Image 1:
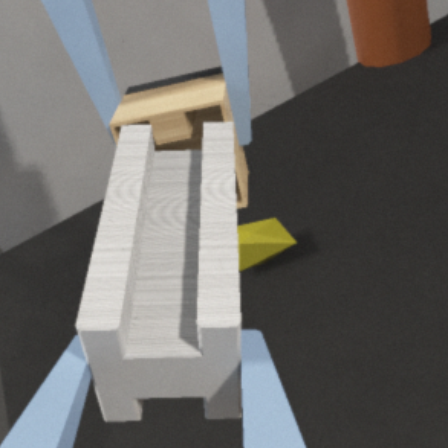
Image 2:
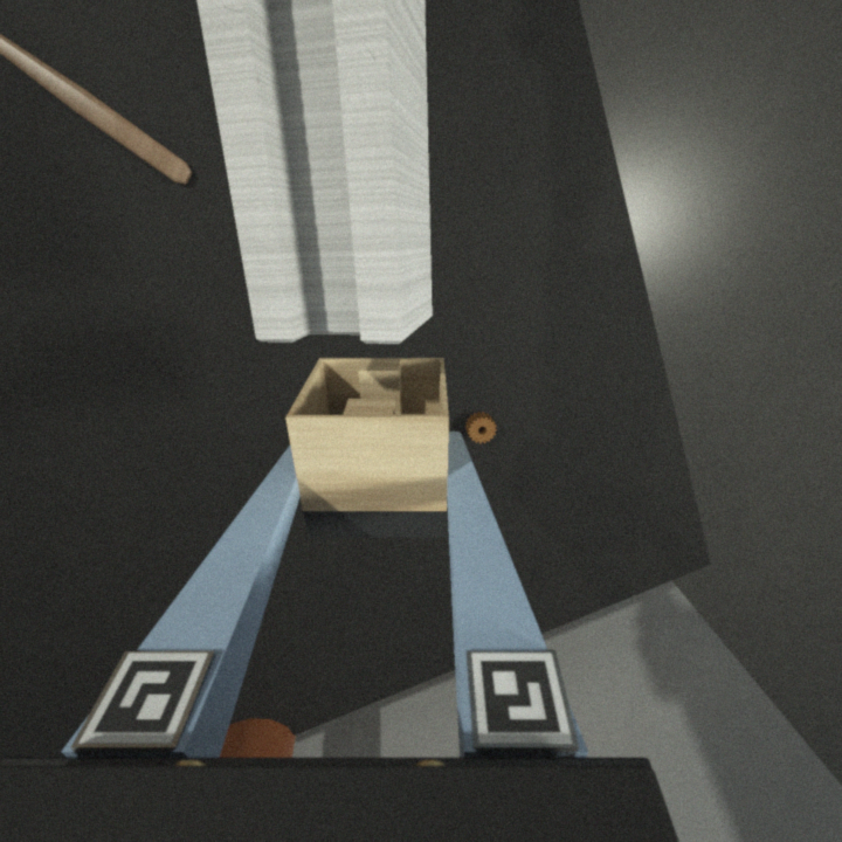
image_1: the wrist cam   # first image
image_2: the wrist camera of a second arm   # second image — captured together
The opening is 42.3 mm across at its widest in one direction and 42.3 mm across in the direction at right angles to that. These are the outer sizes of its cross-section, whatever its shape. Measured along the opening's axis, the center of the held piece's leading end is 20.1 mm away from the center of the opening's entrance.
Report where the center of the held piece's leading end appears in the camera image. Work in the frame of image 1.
(182, 171)
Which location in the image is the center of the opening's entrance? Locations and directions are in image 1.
(181, 167)
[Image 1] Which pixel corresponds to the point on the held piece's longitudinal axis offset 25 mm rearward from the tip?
(178, 211)
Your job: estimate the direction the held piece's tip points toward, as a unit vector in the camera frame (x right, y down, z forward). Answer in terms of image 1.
[-0.01, -0.72, 0.69]
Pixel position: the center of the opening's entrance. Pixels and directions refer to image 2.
(375, 383)
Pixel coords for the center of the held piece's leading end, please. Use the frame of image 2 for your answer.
(353, 329)
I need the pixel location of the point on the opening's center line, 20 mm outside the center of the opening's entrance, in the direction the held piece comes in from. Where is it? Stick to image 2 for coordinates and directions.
(371, 322)
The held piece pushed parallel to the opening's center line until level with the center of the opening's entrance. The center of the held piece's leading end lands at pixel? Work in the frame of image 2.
(359, 392)
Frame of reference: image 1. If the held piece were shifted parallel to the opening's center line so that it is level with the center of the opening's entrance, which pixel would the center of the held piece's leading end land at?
(186, 149)
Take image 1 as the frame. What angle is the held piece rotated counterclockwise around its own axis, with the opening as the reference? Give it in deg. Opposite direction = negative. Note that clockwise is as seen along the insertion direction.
-11
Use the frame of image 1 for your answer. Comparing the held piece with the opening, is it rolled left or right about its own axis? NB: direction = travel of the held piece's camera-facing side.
Right
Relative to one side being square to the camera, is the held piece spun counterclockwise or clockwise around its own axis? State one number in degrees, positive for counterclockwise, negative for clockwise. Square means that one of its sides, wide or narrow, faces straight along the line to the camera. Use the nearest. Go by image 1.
8
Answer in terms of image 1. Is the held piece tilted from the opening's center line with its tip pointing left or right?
Left
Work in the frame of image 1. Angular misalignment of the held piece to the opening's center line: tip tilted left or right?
Left
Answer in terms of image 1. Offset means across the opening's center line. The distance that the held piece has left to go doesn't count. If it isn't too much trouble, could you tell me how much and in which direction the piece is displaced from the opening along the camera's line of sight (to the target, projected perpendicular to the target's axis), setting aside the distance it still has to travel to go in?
8.0 mm toward the camera
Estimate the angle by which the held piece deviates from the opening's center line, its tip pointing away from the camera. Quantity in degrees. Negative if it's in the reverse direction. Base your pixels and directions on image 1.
-6
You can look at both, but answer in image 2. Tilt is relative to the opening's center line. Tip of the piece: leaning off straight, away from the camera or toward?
Toward
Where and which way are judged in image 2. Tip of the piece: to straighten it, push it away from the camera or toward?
Away
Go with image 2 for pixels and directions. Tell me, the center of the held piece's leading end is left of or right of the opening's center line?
Left
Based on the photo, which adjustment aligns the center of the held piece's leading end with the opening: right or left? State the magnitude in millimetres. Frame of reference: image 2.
5.2 mm right
